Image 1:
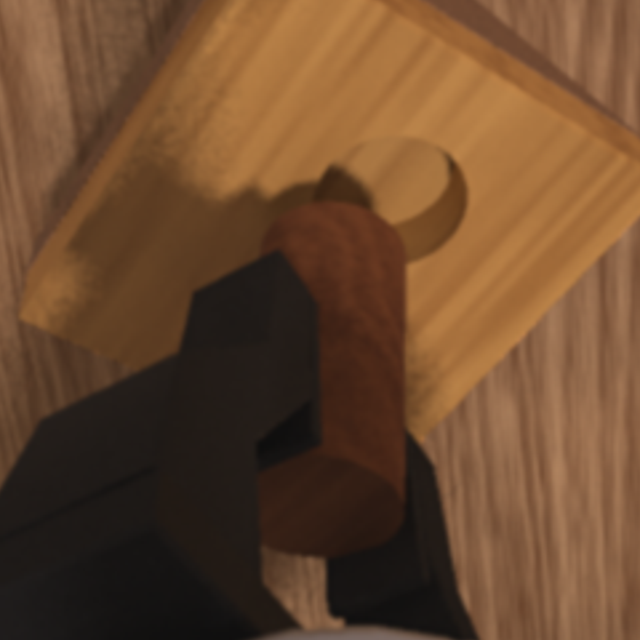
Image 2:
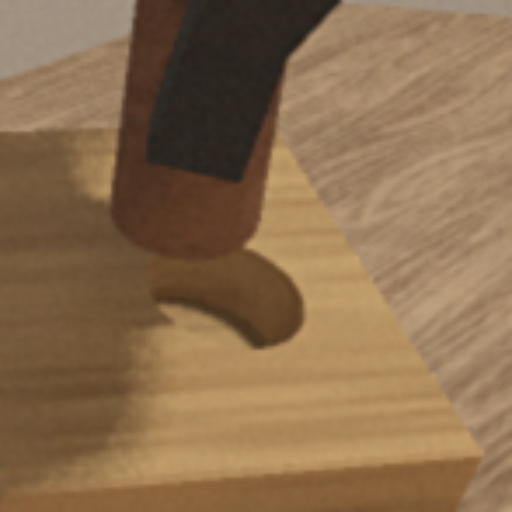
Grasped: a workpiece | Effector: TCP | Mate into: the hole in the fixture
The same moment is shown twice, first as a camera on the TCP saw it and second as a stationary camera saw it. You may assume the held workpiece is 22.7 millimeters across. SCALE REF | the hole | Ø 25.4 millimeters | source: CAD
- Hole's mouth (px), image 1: (390, 204)
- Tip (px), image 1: (332, 257)
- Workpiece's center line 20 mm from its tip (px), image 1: (325, 354)
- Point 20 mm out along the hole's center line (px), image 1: (407, 278)
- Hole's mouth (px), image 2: (225, 292)
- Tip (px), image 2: (184, 210)
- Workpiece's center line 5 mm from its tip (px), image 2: (188, 185)
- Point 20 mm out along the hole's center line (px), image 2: (267, 193)
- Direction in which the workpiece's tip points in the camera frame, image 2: [-0.03, 0.69, 0.72]
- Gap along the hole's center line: 10.8 mm
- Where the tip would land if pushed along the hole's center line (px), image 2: (163, 263)
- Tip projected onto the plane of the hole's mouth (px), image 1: (327, 218)

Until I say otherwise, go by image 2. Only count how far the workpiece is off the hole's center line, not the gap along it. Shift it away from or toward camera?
Toward

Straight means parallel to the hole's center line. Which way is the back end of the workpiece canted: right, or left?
It's canted left.

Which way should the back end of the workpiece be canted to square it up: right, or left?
It should be canted right.
